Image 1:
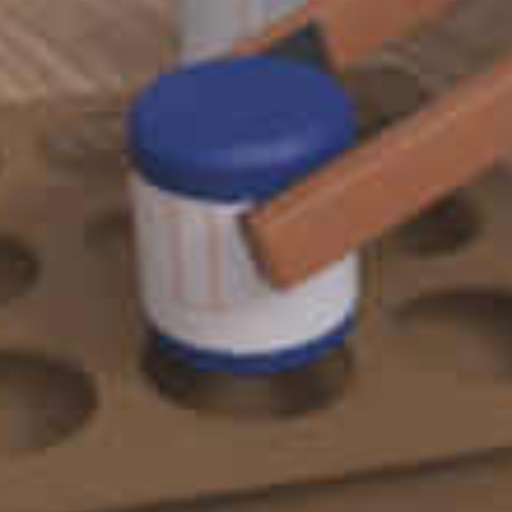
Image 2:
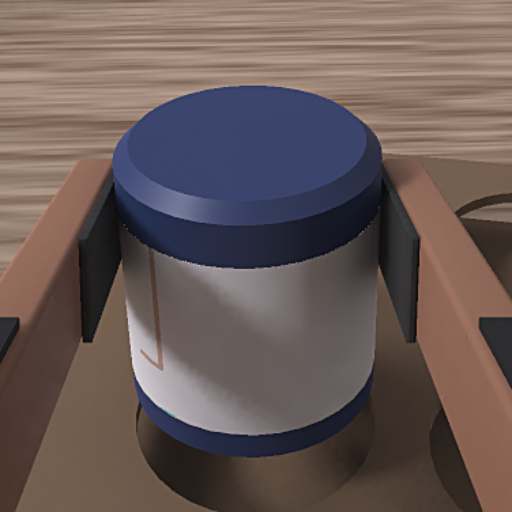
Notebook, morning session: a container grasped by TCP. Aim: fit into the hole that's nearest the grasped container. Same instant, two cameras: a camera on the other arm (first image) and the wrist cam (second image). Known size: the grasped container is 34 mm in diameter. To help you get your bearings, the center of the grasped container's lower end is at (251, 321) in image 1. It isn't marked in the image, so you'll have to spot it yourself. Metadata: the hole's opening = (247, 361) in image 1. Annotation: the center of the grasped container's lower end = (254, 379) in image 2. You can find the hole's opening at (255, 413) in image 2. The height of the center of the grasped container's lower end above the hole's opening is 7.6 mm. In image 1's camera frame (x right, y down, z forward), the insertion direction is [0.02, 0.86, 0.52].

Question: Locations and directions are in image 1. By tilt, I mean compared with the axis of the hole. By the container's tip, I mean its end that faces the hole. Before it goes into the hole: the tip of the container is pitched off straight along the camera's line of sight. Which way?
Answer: Away from the lens
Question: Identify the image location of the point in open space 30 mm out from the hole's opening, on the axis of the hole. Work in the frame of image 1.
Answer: (255, 196)
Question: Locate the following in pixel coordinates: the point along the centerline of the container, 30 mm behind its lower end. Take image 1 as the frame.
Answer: (241, 157)
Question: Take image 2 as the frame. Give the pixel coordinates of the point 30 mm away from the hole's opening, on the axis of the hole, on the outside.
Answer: (253, 261)
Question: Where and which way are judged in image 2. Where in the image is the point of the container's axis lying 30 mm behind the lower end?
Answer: (248, 204)
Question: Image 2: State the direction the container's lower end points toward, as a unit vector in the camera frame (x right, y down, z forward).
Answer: [0.03, 0.87, 0.49]
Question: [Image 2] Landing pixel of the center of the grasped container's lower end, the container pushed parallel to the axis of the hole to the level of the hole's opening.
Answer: (254, 414)
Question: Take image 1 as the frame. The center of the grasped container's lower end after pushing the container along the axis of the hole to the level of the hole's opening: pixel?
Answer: (249, 361)
